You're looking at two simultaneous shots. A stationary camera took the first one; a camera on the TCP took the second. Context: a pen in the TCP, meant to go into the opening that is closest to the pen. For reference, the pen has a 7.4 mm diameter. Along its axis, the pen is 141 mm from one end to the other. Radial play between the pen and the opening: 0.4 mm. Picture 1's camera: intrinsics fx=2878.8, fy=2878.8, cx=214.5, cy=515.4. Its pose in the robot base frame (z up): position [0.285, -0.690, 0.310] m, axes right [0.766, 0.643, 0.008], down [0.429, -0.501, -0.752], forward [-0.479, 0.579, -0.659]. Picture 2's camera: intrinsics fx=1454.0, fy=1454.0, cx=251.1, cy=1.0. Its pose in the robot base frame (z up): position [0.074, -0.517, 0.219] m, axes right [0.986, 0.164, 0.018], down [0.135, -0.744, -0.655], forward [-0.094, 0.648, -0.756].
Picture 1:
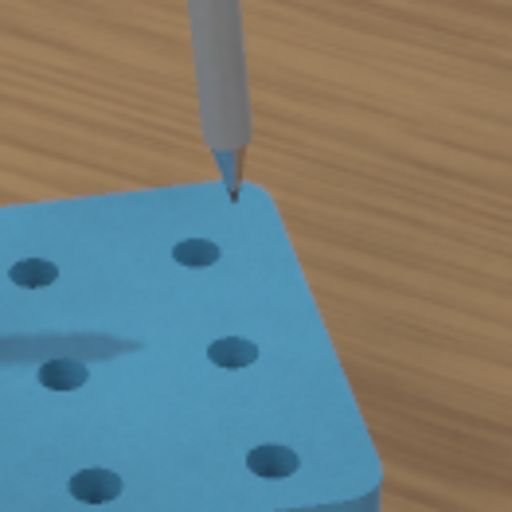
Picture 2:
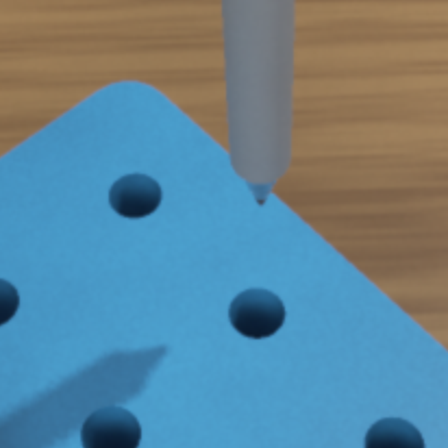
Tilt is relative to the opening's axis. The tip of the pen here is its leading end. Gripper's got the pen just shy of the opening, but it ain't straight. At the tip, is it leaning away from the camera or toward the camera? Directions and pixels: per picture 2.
Away
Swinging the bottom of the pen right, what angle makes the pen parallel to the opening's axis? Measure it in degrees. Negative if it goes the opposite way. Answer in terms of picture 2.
-1.3
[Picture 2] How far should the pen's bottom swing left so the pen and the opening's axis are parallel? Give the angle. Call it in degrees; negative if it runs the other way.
1.3
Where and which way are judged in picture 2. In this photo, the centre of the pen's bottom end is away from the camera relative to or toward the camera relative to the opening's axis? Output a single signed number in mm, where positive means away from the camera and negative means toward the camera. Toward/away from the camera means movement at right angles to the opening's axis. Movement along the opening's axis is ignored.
0
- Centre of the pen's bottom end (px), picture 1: [234, 202]
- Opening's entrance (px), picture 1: [232, 352]
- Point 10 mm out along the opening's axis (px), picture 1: [233, 301]
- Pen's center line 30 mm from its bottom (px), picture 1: [218, 41]
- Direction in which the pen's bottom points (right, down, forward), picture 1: [0.08, 0.68, 0.73]
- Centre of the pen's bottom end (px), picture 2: [261, 203]
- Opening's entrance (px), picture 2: [256, 313]
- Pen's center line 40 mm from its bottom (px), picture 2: [258, 37]
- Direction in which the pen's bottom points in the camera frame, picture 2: [0.01, 0.55, 0.84]
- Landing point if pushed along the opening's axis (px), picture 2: [256, 312]
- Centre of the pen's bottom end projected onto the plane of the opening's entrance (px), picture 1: [232, 352]
